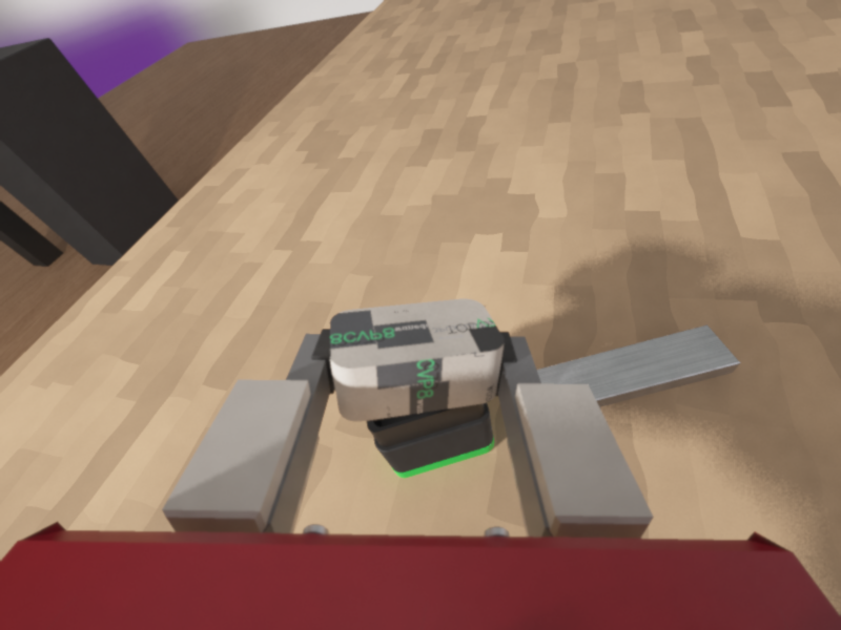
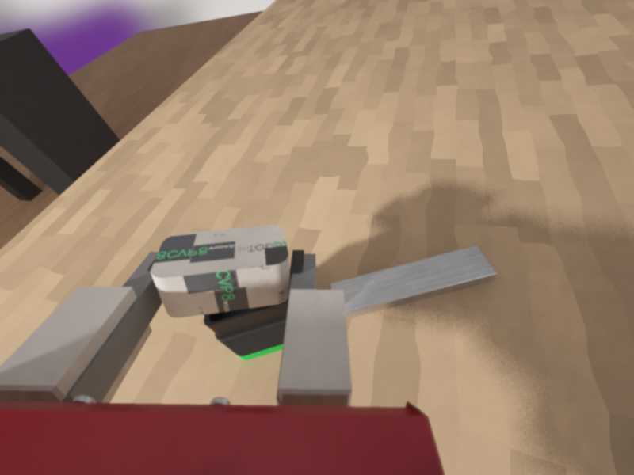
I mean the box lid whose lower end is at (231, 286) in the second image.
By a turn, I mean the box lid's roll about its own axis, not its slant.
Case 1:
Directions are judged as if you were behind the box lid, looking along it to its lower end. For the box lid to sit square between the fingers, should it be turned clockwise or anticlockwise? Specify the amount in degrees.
12° clockwise
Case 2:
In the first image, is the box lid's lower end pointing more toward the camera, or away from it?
away
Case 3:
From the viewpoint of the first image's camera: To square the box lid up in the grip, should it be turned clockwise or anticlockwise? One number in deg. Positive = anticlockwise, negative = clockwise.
-12
